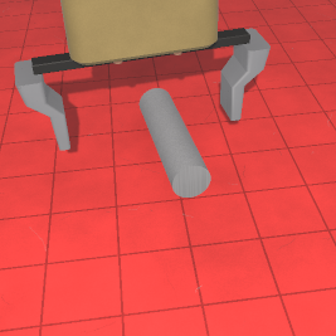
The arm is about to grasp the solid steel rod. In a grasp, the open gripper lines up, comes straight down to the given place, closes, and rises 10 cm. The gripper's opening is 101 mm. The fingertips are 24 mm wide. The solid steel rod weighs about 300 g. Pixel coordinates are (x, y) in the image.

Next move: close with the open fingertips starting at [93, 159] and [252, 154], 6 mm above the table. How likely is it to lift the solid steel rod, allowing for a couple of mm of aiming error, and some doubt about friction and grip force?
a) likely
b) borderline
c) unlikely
a
